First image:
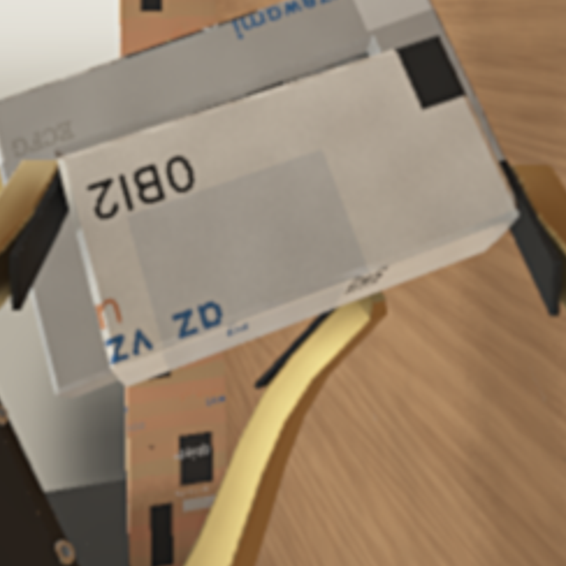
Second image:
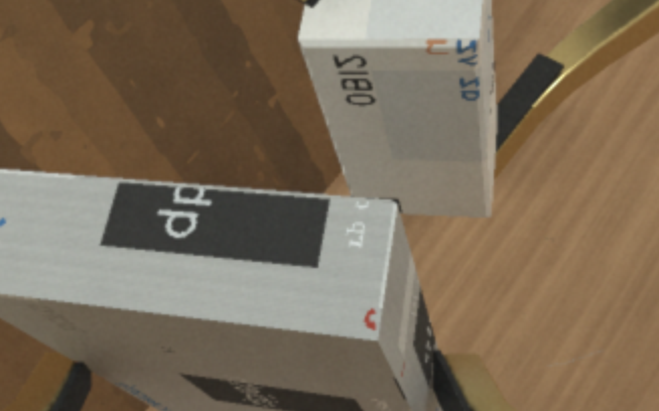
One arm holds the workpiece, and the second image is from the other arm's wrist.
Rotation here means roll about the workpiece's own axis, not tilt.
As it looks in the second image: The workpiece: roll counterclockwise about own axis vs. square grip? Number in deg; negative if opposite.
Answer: -21
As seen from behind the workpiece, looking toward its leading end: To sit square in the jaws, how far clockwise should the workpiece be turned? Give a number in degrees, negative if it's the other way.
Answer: +21
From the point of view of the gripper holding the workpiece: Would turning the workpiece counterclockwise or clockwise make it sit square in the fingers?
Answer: Clockwise
